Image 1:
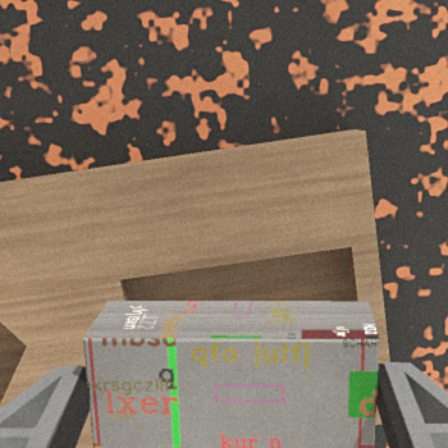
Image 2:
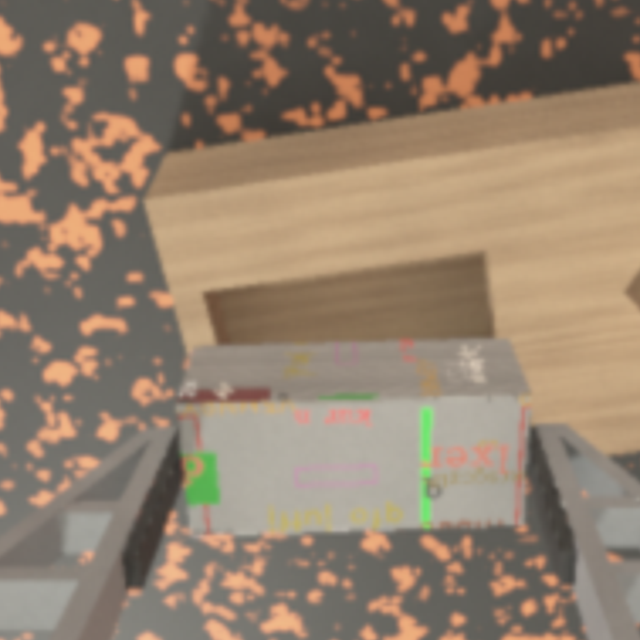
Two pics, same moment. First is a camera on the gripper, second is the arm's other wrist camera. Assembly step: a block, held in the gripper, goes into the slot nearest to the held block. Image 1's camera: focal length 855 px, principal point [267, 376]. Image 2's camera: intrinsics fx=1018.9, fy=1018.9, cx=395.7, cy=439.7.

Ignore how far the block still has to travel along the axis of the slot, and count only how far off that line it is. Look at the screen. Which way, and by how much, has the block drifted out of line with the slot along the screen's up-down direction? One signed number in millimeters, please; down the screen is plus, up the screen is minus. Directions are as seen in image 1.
+1 mm

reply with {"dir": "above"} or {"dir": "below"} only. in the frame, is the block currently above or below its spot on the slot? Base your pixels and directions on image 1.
{"dir": "below"}

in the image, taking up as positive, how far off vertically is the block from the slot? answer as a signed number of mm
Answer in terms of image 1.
-1 mm

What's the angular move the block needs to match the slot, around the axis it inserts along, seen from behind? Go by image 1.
8 degrees counterclockwise

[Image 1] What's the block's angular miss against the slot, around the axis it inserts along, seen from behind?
8 degrees clockwise

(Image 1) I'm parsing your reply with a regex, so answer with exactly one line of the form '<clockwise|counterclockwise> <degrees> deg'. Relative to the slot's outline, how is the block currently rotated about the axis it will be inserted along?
clockwise 8 deg

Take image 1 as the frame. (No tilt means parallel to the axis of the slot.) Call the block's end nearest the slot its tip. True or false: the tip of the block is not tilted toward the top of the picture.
False

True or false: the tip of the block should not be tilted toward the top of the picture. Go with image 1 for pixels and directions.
True

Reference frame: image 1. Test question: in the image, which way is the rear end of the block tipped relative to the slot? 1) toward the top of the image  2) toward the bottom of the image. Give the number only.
2
